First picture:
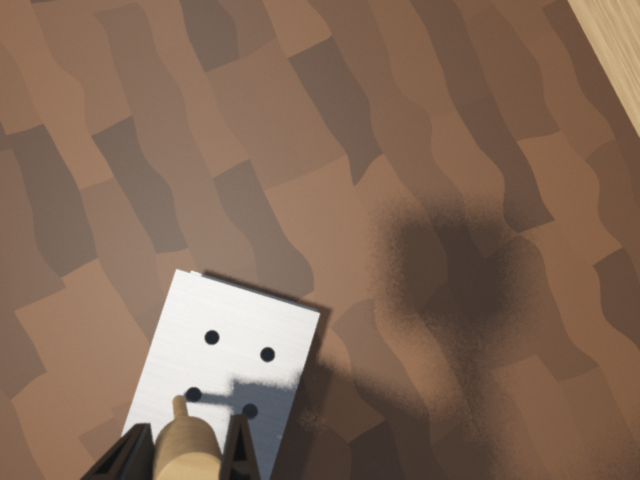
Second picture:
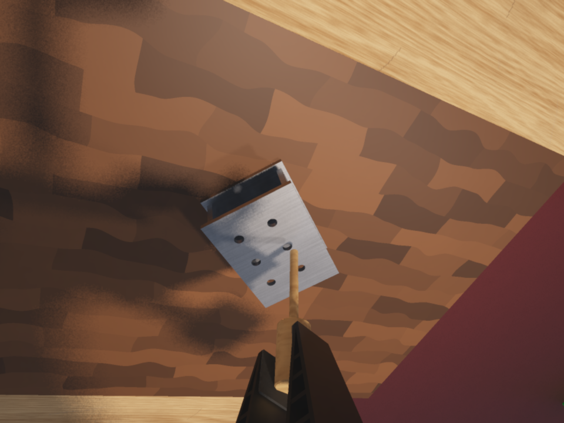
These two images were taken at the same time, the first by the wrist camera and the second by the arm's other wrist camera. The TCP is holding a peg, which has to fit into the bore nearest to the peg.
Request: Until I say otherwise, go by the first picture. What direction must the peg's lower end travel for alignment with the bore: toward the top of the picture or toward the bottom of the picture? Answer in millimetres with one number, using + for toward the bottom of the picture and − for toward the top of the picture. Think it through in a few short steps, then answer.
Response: Leading end at (178, 401), bore at (193, 394)
Gap along the axis ≈ 7.1 mm
Pushed straight in, it lands at (184, 396)
Its miss has a component of 1.5 px toward the bottom of the picture
Scale that way ≈ 3.13 px/mm
Offset = 1.5 / 3.13 = 0.5 mm
Final answer: -0.5
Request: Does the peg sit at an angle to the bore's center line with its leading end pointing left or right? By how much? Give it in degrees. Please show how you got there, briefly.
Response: Leading end at (178, 401)
50 mm back along its center line: (187, 460)
If it were straight, that would be at (124, 454)
The difference has a component of 61.3 px right
At about 4.63 px/mm, that's 61.3 / 4.63 = 13.2 mm
Its rear end leans asin(13.2 / 50) = 15° that way, so its leading end points left
Final answer: 15° left
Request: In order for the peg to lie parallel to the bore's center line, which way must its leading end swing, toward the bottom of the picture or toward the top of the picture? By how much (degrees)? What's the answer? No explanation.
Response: 2° down
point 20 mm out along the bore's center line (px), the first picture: (179, 409)
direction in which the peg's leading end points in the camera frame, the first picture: [-0.30, 0.04, 0.95]
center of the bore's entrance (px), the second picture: (287, 246)
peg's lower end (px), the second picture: (294, 251)
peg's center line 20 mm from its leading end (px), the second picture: (293, 284)
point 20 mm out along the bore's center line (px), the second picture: (295, 273)
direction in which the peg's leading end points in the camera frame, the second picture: [0.03, -0.68, 0.73]
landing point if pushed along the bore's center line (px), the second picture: (291, 243)
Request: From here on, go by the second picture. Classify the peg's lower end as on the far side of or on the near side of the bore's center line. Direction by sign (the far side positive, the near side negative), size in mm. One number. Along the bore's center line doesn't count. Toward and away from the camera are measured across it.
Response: -1.8
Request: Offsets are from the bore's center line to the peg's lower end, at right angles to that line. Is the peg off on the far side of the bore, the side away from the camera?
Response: No
